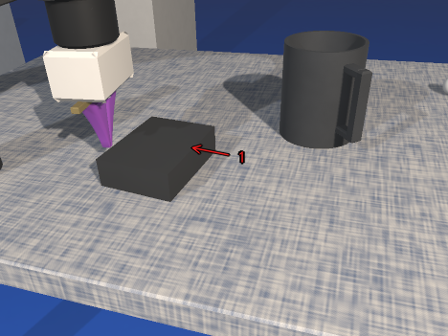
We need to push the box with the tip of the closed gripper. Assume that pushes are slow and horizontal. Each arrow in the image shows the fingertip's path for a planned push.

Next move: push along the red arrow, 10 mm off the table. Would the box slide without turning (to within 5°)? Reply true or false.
false
